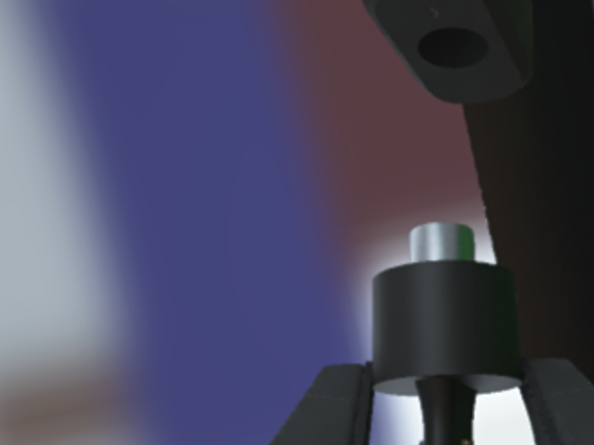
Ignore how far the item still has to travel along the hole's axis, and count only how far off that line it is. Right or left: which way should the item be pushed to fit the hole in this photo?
It should be pushed to the right.
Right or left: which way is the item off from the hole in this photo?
It's off to the left.
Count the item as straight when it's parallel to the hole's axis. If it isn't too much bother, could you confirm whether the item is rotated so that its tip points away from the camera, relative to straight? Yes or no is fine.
No
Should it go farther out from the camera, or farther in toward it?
Farther in toward the camera, 5 mm.
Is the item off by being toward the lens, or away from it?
Away from the lens, 5 mm.
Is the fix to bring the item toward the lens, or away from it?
Toward the lens, 5 mm.
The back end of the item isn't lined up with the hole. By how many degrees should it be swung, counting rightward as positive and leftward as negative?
-3°
